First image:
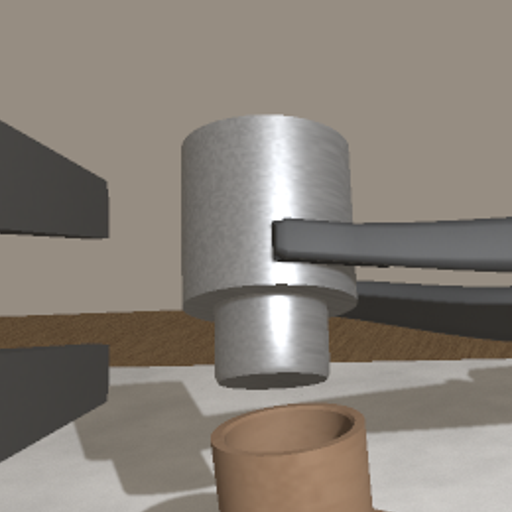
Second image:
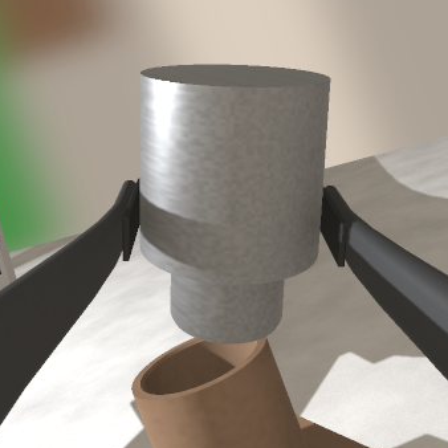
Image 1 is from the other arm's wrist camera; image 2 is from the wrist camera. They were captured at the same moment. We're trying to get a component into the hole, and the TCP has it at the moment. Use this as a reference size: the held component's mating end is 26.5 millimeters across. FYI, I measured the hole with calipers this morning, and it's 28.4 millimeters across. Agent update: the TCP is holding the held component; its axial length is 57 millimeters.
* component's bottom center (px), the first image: (273, 381)
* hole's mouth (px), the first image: (288, 427)
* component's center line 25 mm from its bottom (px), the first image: (270, 277)
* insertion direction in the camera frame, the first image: [0.08, 0.98, 0.18]
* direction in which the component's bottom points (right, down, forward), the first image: [0.07, 0.97, -0.25]
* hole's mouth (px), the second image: (198, 360)
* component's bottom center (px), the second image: (225, 315)
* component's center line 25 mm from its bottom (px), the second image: (229, 215)
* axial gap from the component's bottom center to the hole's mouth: 8 mm
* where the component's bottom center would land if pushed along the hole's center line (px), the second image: (237, 347)
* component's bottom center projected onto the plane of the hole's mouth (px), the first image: (277, 415)
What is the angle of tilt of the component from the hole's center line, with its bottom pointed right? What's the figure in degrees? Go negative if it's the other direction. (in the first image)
-4.2
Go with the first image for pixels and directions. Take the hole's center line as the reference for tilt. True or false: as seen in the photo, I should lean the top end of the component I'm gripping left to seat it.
True
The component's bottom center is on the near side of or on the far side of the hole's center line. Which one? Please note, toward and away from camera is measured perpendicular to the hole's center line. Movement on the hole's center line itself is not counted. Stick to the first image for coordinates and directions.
far side
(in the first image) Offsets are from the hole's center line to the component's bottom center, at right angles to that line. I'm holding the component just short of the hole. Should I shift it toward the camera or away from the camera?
I should shift it toward the camera.
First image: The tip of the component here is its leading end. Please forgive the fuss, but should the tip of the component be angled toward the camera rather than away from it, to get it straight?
No
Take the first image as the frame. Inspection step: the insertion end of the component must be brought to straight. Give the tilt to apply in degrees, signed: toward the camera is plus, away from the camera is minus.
-24.4°
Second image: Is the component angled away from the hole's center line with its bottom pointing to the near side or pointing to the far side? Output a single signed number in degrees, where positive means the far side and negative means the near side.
14.8
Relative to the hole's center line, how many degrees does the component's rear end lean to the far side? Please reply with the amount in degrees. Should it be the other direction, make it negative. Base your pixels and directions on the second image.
-14.8
